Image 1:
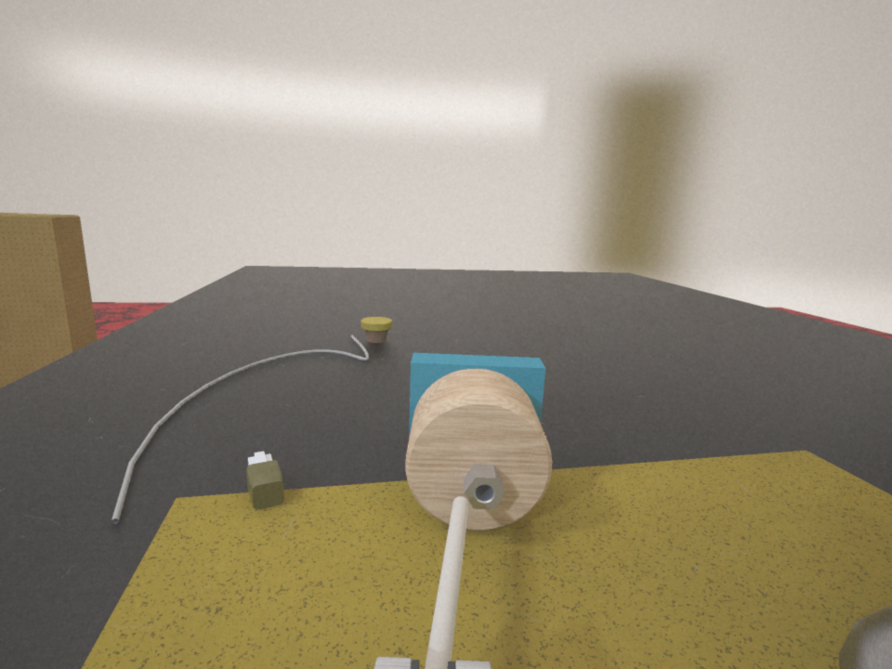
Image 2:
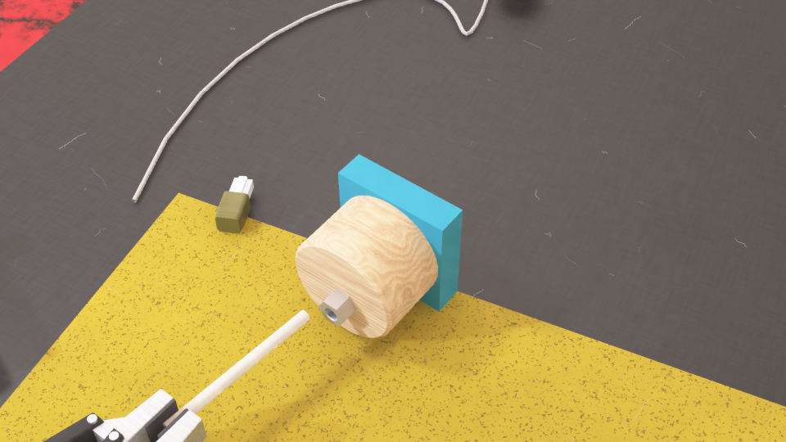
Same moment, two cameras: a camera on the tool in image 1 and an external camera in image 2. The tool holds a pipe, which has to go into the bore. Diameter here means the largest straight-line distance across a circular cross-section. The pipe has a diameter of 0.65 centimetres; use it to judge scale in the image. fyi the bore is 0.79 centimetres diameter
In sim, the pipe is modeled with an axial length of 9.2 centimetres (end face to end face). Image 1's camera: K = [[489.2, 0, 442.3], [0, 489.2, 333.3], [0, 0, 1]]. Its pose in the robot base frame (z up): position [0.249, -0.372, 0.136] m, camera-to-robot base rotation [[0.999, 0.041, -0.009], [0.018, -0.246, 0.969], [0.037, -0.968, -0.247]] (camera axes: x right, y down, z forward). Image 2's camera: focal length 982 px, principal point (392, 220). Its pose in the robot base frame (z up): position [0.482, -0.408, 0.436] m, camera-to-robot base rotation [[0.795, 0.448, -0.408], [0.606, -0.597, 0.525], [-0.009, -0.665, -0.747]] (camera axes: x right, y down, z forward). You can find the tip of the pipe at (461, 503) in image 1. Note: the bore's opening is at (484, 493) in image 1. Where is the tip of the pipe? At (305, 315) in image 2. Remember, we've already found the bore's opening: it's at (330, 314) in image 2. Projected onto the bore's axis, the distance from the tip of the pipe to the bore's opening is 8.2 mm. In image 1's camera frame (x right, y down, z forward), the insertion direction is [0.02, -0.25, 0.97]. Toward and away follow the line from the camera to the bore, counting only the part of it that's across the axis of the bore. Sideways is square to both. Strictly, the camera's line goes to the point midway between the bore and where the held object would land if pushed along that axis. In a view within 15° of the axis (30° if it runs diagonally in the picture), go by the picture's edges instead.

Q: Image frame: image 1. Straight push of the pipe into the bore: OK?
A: No. Tilt the pipe's tail end 6° right, pivoting on its tip. Shift the pipe 10.1 mm right and 1.3 mm away from the camera. Then guide it straight in.
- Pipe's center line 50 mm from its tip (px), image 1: (447, 595)
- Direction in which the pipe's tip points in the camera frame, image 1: [0.12, -0.24, 0.96]
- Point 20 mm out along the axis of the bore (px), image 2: (305, 339)
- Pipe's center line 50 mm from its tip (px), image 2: (233, 374)
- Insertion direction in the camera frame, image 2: [0.61, -0.60, 0.53]
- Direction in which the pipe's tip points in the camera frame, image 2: [0.68, -0.55, 0.48]
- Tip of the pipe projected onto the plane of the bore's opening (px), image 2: (315, 305)
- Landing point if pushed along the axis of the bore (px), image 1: (460, 492)
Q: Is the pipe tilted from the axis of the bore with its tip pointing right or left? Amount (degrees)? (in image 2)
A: Right, 5°
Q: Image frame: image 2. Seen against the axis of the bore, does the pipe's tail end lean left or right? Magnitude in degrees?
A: Left, 5°
